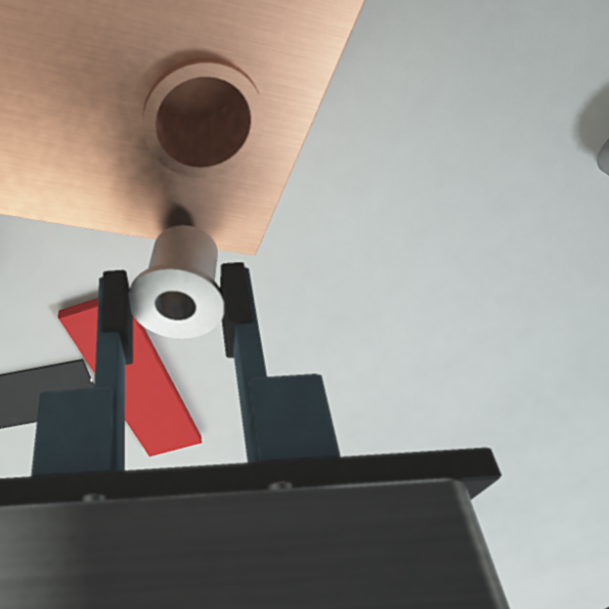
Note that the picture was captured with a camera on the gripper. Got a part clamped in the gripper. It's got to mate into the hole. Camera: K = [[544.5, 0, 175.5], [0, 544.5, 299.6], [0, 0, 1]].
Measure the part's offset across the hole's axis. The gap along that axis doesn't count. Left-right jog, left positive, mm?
-8 mm

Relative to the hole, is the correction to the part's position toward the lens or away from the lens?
Toward the lens

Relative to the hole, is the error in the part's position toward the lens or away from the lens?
Away from the lens

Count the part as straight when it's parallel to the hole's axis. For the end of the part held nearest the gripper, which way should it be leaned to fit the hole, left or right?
right
